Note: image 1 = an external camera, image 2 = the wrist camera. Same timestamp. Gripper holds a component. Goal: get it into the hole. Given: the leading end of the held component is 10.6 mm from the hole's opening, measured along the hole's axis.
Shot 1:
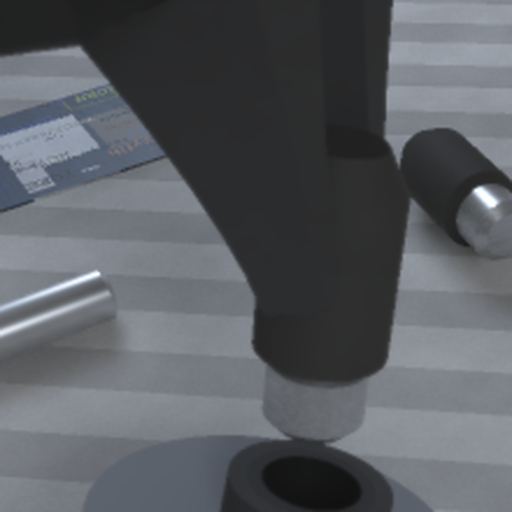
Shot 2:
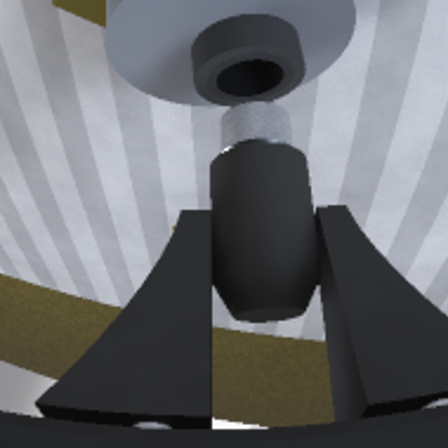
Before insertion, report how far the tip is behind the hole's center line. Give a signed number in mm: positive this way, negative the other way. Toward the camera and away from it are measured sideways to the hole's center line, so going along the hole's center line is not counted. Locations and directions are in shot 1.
-0.2
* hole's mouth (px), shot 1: [312, 483]
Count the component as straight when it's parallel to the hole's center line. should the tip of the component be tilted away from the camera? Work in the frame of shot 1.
no
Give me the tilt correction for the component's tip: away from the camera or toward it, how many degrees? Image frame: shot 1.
Toward the camera, 3°
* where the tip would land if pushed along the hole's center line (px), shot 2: [248, 74]
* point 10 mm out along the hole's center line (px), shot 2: [256, 114]
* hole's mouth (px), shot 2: [250, 78]
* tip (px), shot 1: [312, 425]
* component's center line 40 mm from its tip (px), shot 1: [338, 187]
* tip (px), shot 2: [254, 113]
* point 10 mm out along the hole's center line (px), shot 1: [324, 431]
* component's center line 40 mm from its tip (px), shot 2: [267, 282]
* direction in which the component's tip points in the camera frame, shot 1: [-0.17, 0.82, 0.54]
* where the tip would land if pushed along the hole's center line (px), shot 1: [299, 481]
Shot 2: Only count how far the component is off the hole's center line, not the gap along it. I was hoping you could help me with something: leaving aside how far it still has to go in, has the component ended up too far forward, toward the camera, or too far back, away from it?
forward
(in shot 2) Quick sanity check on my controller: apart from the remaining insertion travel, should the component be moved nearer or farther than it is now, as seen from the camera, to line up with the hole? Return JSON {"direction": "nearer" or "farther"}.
{"direction": "farther"}
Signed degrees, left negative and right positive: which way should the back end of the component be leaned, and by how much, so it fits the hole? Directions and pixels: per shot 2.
+4°
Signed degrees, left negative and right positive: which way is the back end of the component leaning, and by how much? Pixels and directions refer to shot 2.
-4°
